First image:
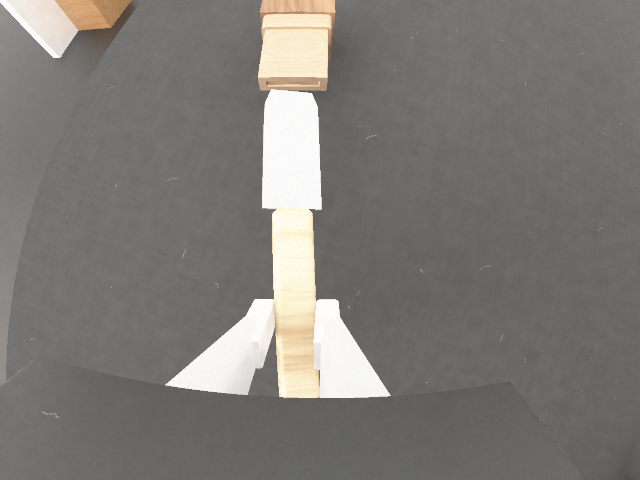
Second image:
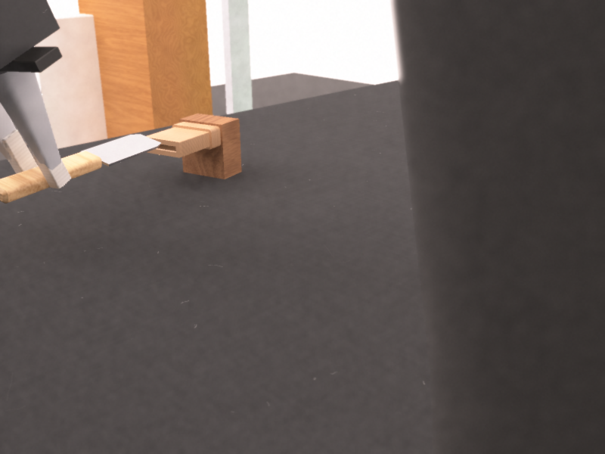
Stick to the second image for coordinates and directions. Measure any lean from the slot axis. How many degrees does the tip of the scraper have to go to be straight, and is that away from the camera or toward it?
3°, toward the camera
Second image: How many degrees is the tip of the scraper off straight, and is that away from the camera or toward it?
3°, away from the camera
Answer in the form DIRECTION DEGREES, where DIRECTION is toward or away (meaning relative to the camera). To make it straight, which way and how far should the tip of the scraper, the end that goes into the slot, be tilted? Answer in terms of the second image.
toward 3
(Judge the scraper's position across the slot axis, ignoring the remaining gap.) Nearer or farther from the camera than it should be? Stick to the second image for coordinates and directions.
nearer
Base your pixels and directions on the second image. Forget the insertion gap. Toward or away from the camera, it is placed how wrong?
Too much toward the camera
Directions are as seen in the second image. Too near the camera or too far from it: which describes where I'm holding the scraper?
Too near the camera.
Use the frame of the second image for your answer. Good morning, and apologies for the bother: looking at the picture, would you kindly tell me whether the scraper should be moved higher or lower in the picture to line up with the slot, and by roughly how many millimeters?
Lower, by 8.1 mm
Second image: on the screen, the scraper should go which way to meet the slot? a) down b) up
a
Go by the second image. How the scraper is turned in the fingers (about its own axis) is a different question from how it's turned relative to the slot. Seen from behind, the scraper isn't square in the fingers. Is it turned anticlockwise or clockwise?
clockwise
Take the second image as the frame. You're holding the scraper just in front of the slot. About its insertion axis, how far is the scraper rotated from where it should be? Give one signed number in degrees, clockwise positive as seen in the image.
+13°
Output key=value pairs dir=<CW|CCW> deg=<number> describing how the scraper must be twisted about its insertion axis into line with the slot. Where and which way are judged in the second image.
dir=CCW deg=13
